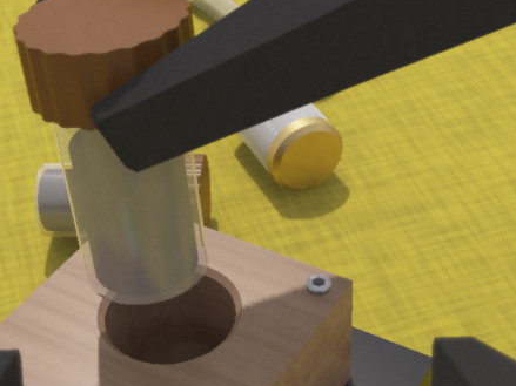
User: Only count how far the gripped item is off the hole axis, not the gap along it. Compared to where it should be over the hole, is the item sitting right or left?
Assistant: left

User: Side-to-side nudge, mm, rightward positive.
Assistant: 3 mm

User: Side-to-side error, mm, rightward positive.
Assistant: -3 mm

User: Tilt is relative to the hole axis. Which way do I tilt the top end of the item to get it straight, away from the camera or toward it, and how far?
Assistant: Toward the camera, 6 degrees

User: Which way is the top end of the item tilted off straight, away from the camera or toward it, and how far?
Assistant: Away from the camera, 6 degrees
